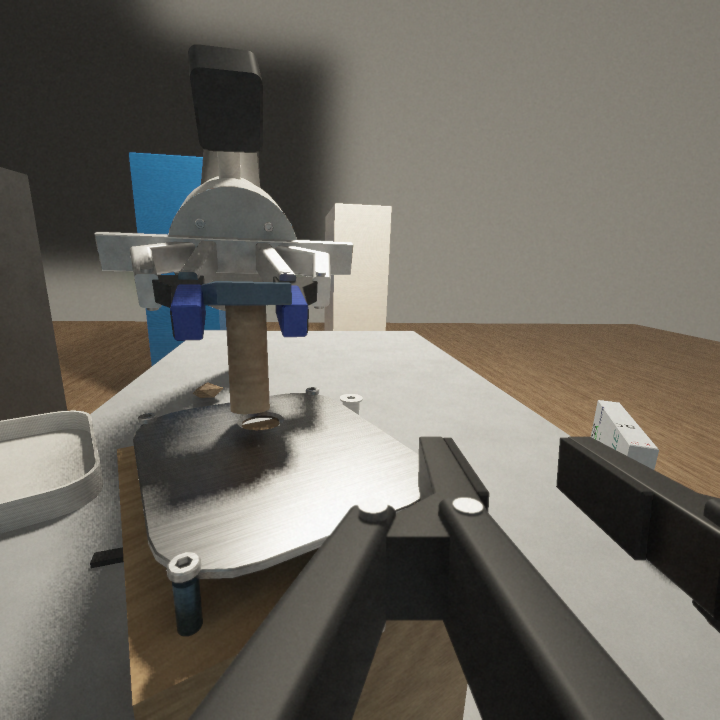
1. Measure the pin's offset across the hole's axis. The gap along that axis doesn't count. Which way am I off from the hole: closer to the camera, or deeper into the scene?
Closer to the camera.
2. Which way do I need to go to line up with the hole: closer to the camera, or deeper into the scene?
Deeper into the scene.
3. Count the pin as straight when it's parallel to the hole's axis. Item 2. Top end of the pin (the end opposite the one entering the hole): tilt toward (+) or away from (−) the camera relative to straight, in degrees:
-7°
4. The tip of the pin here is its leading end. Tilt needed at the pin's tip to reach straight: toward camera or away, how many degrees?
Away, 7°
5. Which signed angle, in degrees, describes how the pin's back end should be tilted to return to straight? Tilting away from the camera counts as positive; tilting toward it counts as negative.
-7°
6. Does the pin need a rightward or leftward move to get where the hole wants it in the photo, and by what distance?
Rightward, 4 mm
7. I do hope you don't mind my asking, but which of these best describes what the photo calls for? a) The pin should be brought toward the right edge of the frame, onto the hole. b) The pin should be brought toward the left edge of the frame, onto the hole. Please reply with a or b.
a
